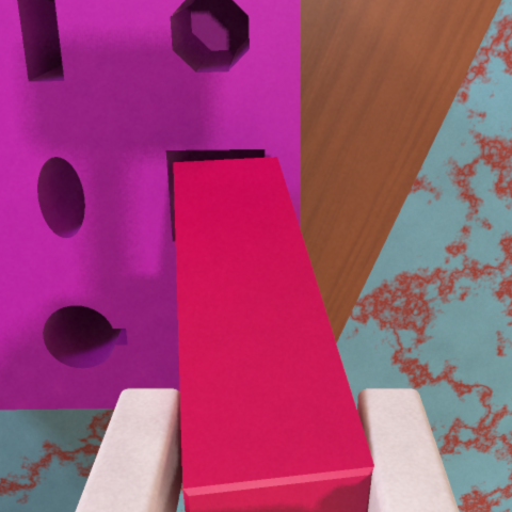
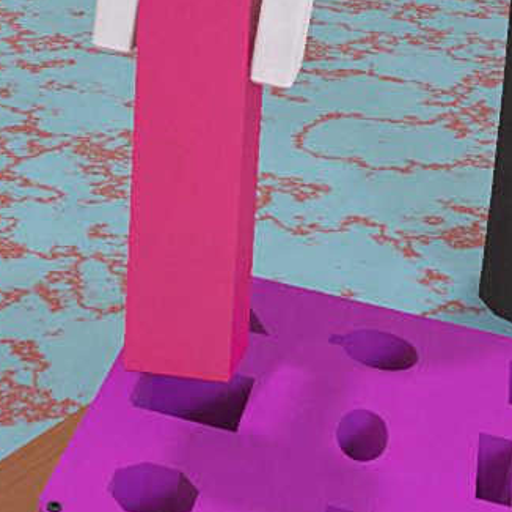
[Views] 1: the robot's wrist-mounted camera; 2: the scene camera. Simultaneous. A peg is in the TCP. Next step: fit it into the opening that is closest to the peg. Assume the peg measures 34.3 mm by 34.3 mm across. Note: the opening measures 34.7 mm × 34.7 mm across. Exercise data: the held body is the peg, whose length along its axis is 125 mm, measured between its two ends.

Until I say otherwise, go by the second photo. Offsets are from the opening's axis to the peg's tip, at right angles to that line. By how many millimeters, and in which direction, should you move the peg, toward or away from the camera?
1.0 mm away from the camera
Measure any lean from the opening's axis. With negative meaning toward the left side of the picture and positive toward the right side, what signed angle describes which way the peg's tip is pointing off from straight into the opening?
+6°
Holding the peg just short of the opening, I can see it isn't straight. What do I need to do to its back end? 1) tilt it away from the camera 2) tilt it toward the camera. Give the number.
2
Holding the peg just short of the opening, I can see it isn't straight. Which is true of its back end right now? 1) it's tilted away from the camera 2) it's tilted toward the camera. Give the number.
1
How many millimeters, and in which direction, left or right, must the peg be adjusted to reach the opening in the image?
4.4 mm, right
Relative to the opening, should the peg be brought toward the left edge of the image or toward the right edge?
It should be brought toward the right edge.
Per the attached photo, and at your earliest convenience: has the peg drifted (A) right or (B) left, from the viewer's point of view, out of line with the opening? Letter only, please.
B
